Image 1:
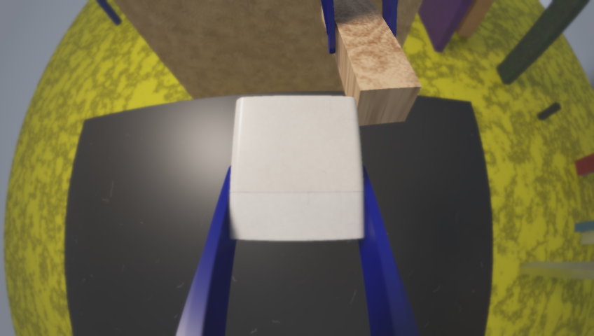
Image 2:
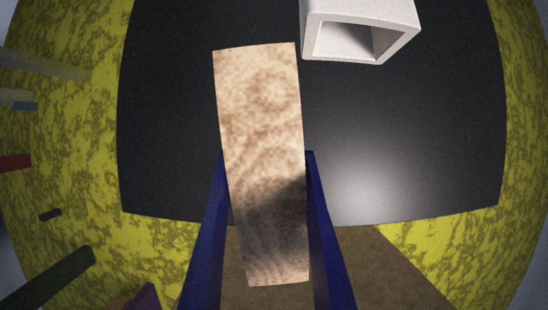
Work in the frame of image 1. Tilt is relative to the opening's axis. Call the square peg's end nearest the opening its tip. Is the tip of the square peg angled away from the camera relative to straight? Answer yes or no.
no
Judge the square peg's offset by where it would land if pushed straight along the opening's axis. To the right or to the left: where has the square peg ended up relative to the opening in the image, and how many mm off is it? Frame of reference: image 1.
To the right, 30 mm
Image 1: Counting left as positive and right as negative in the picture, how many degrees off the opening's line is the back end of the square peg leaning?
7°
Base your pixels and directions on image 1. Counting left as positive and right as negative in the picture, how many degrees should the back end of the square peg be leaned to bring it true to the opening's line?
-7°
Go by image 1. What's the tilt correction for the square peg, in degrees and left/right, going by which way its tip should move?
7° left
